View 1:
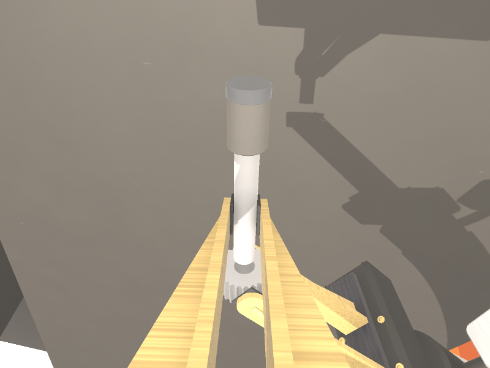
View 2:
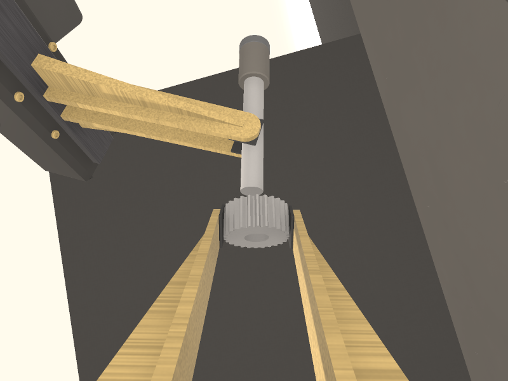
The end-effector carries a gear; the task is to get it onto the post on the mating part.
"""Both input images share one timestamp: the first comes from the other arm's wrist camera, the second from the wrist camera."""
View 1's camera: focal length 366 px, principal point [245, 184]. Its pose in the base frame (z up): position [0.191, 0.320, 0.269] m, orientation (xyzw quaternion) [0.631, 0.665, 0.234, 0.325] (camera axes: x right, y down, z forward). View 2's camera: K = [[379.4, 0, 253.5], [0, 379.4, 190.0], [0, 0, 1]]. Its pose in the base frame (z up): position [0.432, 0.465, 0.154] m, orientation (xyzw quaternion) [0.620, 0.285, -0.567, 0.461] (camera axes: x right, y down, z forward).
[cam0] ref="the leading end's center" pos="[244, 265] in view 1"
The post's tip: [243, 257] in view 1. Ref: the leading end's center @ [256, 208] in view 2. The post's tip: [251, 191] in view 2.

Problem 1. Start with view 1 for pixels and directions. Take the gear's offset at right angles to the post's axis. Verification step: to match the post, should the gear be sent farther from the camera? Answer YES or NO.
NO
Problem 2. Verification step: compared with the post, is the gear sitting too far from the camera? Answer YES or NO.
YES
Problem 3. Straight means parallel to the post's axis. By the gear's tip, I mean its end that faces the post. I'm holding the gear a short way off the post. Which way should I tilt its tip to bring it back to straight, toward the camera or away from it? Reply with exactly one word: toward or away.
away
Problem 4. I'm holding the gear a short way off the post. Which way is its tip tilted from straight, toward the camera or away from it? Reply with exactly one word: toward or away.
toward
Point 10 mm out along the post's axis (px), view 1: [243, 270]
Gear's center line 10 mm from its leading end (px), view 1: [244, 278]
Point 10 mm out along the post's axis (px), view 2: [251, 211]
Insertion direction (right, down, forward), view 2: [0.02, -0.91, 0.42]
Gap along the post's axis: 8.8 mm
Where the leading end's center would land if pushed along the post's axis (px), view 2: [256, 191]
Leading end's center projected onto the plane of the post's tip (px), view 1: [244, 253]
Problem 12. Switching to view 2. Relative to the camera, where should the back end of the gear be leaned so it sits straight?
Away from the camera
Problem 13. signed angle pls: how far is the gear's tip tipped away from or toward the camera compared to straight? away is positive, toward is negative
+2°
